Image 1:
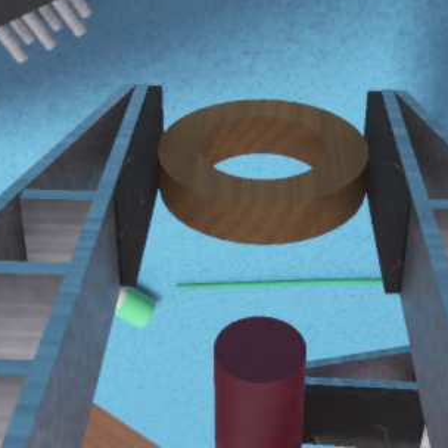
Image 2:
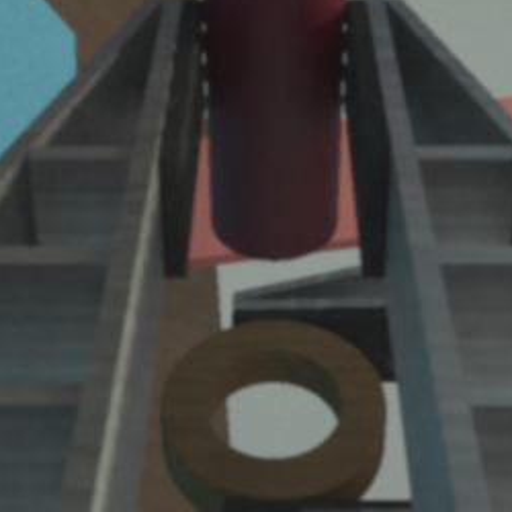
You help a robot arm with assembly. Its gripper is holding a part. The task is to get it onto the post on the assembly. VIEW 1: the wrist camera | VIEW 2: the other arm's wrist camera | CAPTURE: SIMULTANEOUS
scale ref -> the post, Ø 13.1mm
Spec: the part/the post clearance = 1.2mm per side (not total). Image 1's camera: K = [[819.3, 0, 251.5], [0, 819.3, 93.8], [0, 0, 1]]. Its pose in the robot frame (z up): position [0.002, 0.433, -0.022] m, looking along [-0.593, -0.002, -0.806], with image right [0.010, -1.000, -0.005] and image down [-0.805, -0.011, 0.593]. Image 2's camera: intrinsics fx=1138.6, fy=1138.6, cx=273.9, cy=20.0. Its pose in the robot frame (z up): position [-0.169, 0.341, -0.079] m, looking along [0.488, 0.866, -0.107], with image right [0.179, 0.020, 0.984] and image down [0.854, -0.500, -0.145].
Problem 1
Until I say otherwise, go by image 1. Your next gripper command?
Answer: It's lined up and straight, so push it straight on.
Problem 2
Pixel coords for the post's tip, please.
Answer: (260, 347)
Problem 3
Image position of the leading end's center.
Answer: (262, 184)
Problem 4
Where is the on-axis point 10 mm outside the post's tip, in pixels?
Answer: (261, 291)
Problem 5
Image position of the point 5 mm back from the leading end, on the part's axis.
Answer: (262, 150)
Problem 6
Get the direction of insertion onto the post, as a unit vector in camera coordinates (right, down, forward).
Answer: [-0.01, 0.90, 0.44]
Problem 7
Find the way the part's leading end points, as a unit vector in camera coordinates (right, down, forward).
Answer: [-0.01, 0.90, 0.44]
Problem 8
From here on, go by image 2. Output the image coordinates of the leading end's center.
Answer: (273, 401)
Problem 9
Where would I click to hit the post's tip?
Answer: (274, 218)
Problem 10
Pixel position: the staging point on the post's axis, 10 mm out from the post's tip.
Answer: (274, 291)
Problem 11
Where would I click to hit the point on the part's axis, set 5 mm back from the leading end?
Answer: (273, 431)
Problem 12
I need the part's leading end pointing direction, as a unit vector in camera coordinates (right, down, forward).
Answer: [0.00, -0.86, -0.50]
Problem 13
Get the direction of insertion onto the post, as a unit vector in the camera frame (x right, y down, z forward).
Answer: [0.00, -0.87, -0.50]
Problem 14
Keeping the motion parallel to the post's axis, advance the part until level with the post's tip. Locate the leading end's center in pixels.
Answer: (273, 217)
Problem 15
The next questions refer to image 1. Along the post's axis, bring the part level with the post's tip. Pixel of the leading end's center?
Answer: (259, 347)
